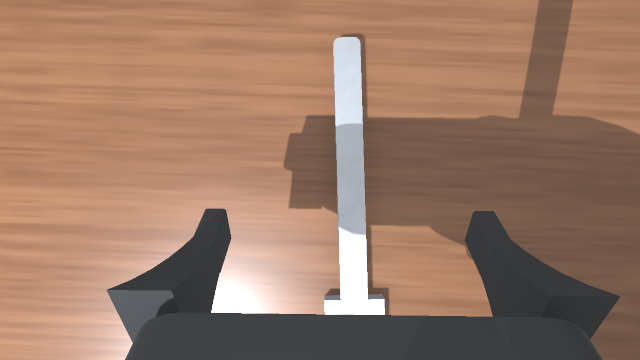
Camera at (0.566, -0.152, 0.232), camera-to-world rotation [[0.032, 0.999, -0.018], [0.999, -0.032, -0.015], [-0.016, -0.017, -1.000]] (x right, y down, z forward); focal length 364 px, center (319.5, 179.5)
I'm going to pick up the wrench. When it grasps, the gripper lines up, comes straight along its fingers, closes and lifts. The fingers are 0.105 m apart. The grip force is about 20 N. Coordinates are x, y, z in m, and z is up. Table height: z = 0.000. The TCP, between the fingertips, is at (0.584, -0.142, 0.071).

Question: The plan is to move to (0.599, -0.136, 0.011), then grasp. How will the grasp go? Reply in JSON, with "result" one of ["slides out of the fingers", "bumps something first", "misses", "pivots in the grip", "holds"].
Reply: {"result": "holds"}
